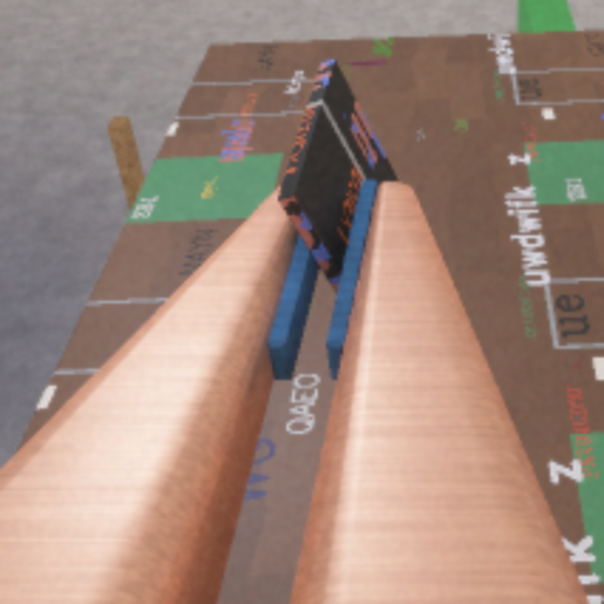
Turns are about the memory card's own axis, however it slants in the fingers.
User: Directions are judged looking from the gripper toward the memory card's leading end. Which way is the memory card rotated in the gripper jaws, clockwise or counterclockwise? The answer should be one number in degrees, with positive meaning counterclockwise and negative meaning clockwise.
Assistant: +20
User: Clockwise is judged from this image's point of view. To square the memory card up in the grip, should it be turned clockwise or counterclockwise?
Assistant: Clockwise
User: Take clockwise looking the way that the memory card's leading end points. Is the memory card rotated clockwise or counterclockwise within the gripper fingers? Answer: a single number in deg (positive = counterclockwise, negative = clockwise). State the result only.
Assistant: +20
